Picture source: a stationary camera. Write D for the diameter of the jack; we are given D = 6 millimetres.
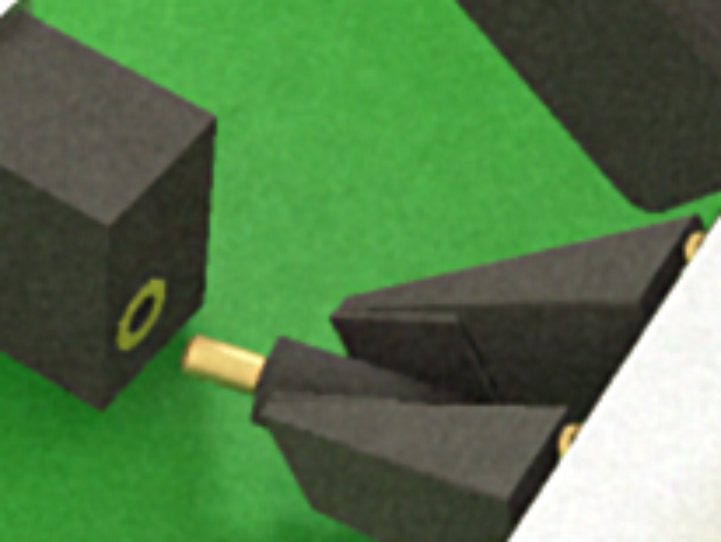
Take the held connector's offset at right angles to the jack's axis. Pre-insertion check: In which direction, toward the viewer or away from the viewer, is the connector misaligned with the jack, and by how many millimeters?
Toward the viewer, 2.0 mm
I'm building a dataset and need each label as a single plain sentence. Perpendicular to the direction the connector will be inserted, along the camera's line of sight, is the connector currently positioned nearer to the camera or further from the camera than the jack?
It is positioned nearer to the camera.
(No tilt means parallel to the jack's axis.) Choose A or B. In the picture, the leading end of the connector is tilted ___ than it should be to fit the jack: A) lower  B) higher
A
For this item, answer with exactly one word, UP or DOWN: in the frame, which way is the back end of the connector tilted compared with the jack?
UP
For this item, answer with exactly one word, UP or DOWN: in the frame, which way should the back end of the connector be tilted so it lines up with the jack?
DOWN
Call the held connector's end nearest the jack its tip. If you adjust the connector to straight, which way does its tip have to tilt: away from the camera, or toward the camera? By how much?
Away from the camera, 10 degrees
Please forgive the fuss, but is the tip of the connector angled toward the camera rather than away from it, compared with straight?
Yes
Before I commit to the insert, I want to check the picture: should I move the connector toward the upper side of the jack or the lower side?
Move it toward the upper side in the picture.
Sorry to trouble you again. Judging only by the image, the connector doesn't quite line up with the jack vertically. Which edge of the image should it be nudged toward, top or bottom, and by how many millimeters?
Top, 1.3 mm
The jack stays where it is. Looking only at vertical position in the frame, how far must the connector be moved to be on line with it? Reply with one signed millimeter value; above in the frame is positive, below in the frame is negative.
+1.3 mm
